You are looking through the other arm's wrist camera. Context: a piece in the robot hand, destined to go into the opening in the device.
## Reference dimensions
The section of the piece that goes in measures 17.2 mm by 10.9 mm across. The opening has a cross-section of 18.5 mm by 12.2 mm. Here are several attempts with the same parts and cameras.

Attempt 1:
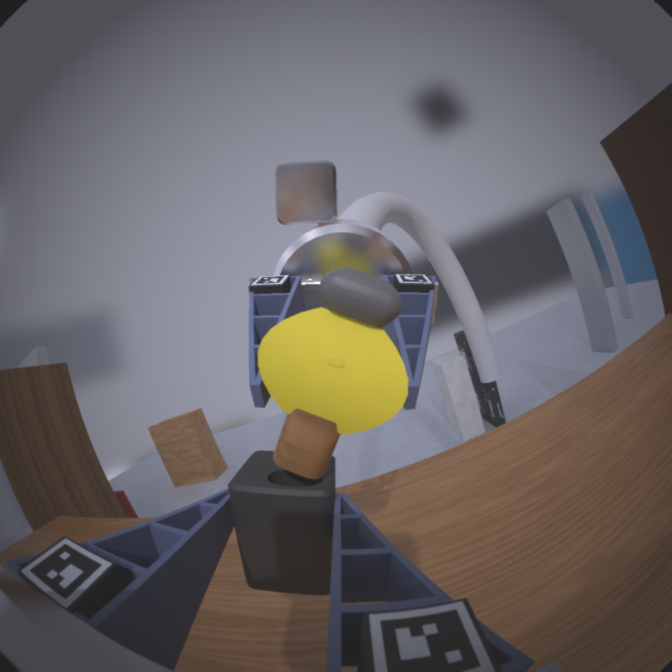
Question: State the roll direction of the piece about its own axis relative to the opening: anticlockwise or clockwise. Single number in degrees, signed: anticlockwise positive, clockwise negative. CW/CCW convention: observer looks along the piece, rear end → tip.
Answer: -3

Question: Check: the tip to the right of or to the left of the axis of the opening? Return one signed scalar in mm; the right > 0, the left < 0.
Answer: 1.0

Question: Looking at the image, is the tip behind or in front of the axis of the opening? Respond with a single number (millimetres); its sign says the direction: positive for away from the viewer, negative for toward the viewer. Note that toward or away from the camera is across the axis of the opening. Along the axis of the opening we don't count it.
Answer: -2.0

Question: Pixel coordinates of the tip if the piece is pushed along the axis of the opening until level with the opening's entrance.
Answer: (298, 480)

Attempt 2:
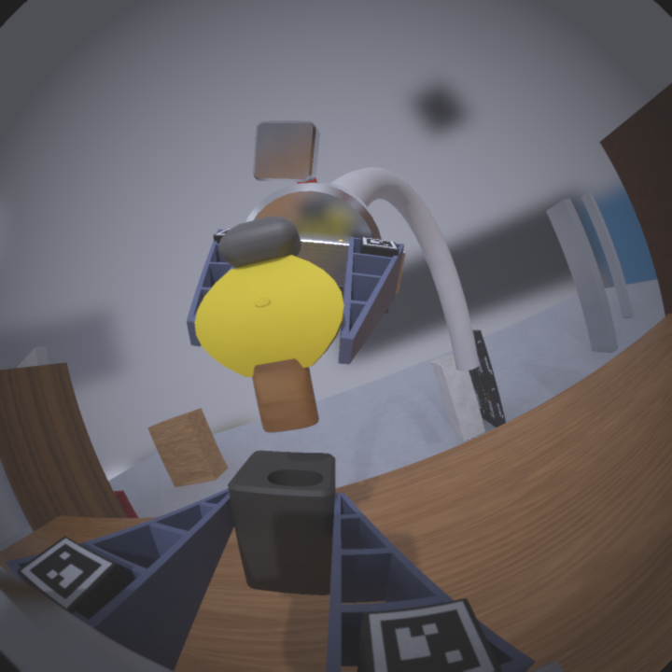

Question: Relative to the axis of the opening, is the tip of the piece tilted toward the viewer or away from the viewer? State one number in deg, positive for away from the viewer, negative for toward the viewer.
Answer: -3

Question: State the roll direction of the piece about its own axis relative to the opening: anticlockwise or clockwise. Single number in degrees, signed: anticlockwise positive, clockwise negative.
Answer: -1

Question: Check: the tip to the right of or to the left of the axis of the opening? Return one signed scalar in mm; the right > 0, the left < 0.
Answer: -0.5

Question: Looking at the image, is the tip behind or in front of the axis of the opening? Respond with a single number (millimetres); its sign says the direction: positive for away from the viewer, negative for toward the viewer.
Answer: -4.2

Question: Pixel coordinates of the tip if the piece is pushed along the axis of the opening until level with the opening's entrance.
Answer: (293, 483)

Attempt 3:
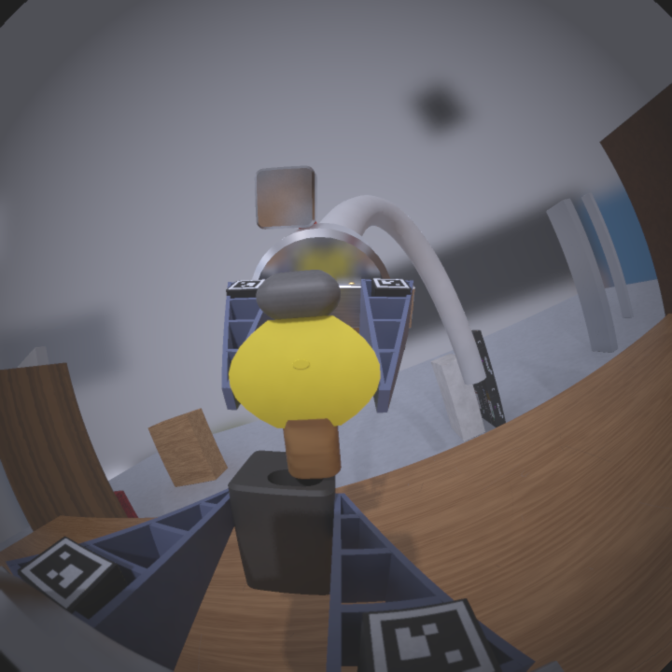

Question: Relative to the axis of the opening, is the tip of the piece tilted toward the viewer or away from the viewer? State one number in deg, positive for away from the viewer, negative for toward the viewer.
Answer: 2

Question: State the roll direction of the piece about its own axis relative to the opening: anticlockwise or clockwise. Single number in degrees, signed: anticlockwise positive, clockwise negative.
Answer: 0

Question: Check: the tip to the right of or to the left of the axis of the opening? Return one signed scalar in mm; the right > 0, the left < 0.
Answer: 6.6

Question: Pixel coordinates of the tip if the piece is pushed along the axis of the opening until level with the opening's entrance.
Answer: (315, 477)

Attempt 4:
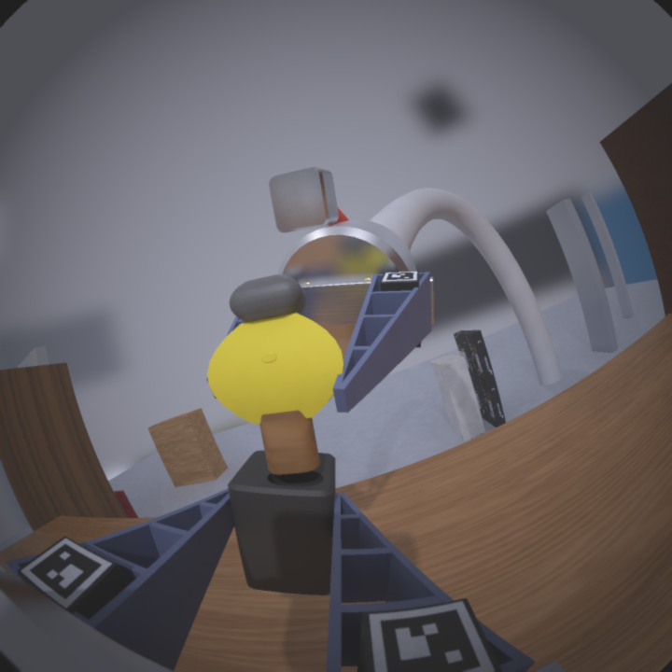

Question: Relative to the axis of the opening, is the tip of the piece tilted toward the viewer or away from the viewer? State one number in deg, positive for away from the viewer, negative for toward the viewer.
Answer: -8

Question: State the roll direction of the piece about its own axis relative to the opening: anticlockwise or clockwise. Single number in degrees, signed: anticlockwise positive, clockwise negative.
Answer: -3

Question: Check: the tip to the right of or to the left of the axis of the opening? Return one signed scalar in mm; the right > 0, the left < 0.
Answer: 0.0

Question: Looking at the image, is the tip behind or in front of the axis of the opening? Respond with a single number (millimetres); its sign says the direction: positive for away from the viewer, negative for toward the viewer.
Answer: 0.3

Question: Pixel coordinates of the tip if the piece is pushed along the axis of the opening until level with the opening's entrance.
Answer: (295, 477)

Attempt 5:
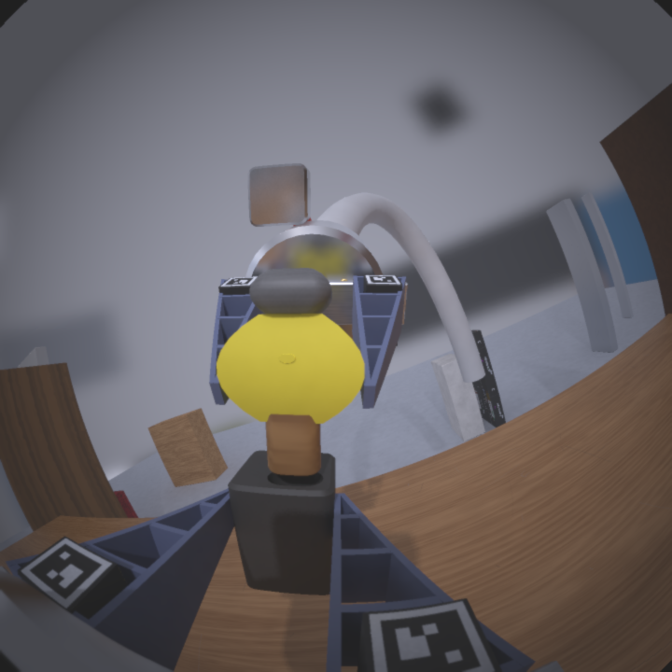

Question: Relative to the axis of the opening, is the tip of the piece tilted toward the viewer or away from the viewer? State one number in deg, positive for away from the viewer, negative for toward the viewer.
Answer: 0

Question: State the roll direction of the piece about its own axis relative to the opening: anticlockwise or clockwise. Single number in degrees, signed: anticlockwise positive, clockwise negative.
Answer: 0

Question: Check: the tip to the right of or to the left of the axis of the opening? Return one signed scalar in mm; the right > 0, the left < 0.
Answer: 0.0

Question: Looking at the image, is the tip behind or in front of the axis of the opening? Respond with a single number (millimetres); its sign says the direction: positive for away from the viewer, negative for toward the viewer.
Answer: 0.0

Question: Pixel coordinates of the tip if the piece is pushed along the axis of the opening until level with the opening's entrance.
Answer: (295, 477)

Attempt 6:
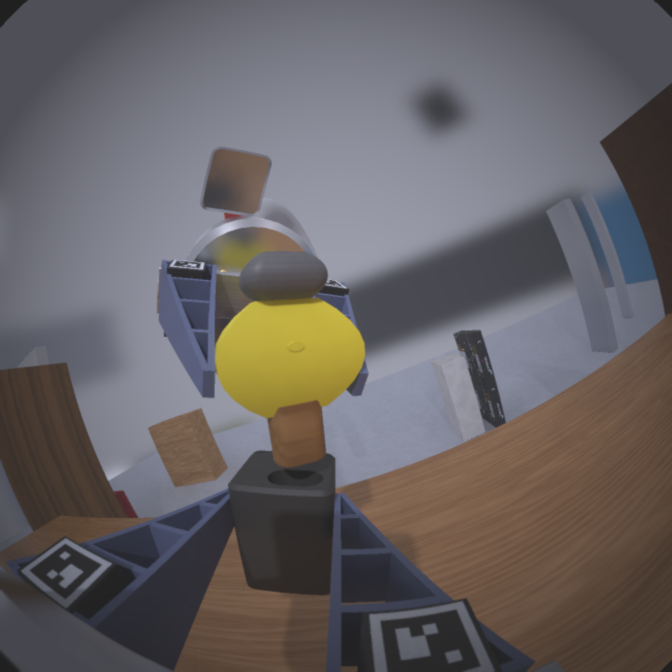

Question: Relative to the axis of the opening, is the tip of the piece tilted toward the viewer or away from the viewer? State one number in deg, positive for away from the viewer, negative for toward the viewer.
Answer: 5

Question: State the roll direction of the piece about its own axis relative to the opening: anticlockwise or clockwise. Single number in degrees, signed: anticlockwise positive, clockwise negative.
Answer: 28

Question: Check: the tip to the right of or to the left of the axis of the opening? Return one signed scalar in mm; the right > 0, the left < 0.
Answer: 2.0

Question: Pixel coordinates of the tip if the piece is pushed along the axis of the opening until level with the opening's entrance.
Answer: (301, 477)
